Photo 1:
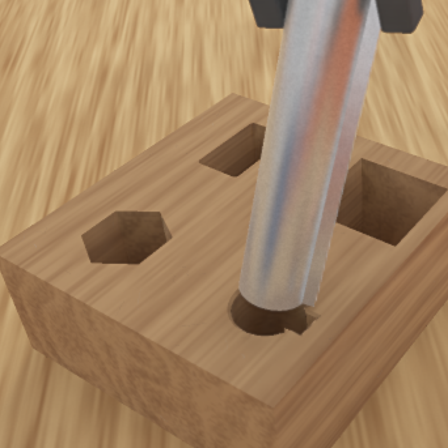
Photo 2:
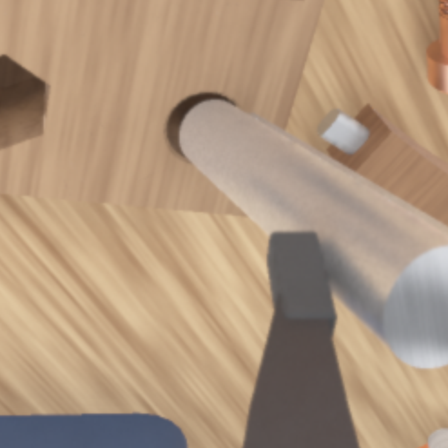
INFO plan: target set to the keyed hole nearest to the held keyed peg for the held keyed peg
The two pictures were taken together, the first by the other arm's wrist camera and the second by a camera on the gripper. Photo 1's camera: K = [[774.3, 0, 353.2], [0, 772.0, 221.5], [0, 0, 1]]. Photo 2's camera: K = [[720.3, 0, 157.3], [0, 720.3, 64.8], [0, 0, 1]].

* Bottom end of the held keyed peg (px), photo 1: [272, 289]
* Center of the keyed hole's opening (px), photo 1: [268, 305]
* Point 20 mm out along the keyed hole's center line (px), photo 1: [262, 254]
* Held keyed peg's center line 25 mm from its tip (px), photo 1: [287, 215]
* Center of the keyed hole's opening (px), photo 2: [205, 129]
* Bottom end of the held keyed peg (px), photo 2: [212, 134]
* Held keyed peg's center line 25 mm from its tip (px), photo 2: [248, 160]
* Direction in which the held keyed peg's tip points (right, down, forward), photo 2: [-0.27, -0.17, 0.95]
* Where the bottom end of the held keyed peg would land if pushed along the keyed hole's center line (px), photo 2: [209, 124]
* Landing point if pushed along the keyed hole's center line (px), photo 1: [274, 302]
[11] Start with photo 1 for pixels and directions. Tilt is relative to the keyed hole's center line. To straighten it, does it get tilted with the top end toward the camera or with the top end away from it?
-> Top toward
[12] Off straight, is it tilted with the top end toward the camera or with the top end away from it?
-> Top away
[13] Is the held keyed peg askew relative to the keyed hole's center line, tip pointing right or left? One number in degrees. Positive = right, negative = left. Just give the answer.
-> -15
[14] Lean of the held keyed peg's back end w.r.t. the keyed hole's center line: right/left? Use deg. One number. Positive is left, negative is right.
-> -15
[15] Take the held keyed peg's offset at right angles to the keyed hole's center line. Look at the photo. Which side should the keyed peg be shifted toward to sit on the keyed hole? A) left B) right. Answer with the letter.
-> A
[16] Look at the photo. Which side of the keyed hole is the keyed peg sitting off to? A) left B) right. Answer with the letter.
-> B
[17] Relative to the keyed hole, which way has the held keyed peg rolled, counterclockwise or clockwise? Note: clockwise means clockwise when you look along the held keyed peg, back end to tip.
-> Counterclockwise
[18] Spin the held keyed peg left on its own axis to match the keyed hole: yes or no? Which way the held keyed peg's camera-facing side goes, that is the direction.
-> Yes
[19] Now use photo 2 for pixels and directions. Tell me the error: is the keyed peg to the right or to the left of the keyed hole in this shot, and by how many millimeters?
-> To the right, 1.5 millimeters
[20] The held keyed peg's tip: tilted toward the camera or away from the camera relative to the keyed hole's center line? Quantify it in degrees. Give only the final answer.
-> 10° away
